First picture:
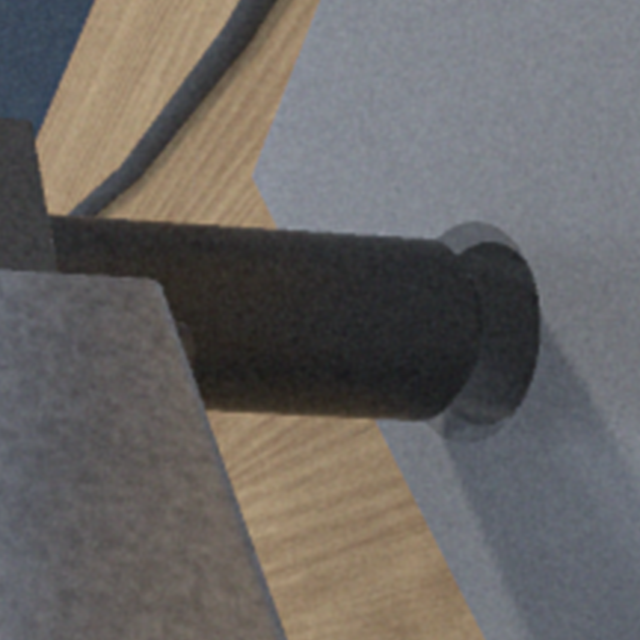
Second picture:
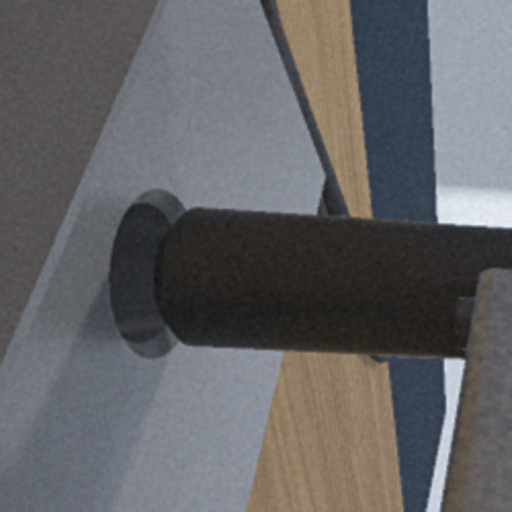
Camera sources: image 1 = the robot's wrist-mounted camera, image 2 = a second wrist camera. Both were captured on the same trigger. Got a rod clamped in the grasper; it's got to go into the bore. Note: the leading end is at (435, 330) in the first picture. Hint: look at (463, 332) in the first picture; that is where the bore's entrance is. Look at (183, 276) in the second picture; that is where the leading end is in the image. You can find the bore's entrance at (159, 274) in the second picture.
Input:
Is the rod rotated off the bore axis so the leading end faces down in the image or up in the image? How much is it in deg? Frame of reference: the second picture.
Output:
0°

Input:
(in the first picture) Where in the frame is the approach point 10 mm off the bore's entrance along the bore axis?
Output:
(371, 327)

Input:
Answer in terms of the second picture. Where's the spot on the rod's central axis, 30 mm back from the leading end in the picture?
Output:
(404, 288)

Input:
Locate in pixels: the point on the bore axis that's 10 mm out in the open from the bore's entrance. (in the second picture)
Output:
(235, 278)

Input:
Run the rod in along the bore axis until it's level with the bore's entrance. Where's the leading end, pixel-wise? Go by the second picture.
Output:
(159, 274)

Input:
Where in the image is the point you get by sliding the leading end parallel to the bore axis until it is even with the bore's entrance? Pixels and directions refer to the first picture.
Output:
(463, 332)

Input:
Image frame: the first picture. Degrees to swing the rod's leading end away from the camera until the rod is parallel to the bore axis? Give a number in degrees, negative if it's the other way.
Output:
0
